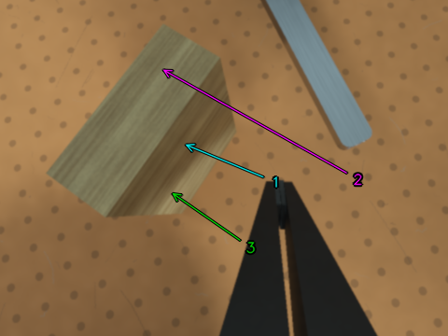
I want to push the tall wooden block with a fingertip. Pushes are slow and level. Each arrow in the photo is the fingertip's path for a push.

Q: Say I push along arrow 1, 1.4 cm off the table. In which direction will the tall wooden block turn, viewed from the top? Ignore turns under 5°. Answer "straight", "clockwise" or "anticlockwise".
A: anticlockwise
